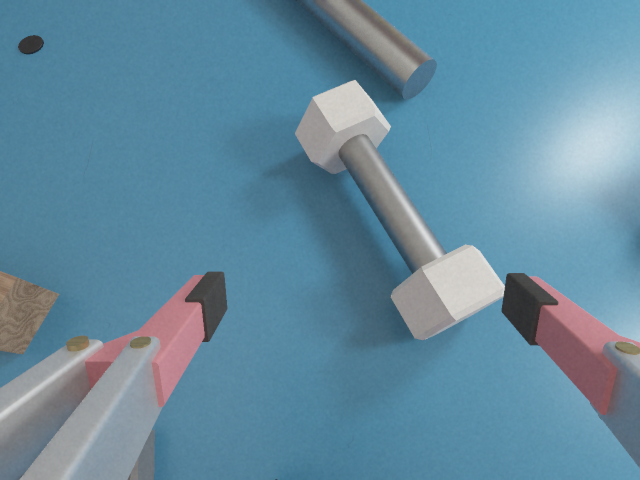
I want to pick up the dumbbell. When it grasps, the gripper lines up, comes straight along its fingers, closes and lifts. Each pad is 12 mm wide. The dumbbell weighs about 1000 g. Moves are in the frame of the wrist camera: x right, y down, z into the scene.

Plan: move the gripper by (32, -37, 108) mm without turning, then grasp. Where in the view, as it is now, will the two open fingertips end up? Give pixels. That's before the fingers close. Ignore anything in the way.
(318, 210) and (474, 210)

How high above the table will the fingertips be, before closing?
32 mm

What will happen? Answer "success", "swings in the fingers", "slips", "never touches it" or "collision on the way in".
slips

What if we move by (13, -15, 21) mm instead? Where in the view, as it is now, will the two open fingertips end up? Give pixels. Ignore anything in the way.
(269, 247) and (510, 248)

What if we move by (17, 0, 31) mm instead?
(282, 281) and (509, 283)

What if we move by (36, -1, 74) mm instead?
(324, 272) and (505, 272)

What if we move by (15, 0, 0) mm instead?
(267, 290) and (545, 292)
